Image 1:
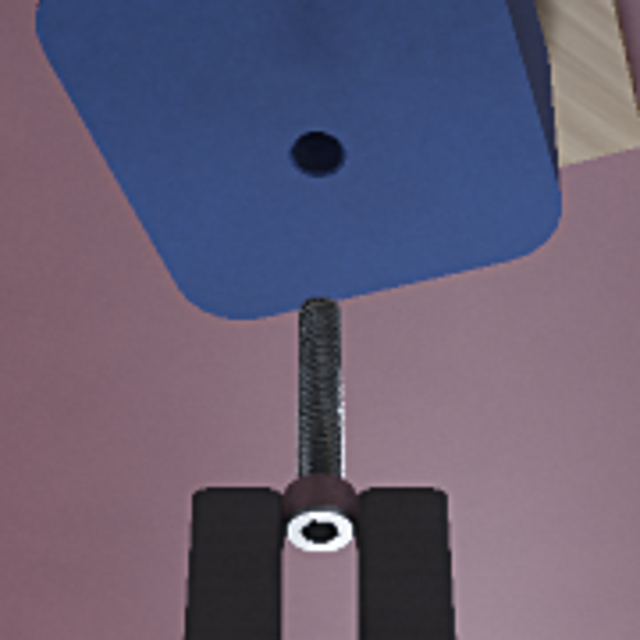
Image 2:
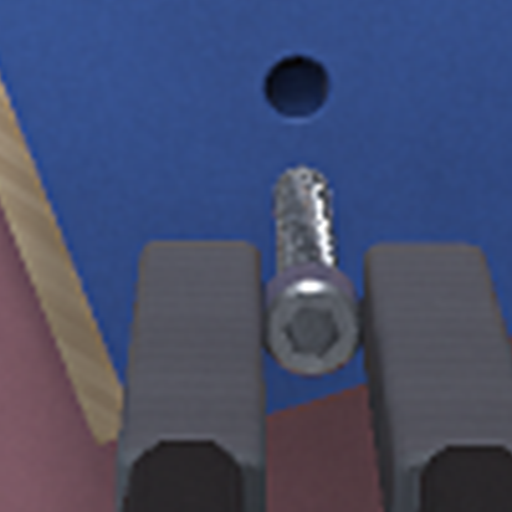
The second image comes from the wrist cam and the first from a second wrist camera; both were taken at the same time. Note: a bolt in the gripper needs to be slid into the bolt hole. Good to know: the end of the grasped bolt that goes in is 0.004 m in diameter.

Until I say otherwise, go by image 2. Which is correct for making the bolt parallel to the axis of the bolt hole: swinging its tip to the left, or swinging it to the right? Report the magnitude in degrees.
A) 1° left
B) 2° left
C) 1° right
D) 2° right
B

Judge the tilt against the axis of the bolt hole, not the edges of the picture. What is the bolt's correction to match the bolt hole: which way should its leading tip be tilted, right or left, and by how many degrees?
Left, 2 degrees

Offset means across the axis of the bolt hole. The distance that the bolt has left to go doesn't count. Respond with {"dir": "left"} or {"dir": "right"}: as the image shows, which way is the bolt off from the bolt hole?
{"dir": "left"}

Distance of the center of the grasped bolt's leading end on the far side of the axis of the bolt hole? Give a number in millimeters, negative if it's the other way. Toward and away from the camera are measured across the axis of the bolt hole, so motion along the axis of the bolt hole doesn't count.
0.6

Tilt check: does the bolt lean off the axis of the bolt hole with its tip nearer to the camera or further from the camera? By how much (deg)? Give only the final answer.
0°
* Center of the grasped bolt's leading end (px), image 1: (319,310)
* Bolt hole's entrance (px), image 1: (317,154)
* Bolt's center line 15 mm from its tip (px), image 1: (319,433)
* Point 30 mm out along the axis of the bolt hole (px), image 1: (305,371)
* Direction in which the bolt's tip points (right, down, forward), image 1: [0.00, -0.81, 0.59]
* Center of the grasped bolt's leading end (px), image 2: (301,192)
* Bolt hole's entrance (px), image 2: (297,89)
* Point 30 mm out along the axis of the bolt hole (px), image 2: (323,214)
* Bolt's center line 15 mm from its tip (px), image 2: (307,268)
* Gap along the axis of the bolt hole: 23.0 mm
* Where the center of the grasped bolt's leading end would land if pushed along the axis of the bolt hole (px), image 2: (283,99)
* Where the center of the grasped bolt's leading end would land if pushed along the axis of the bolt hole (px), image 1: (328,148)
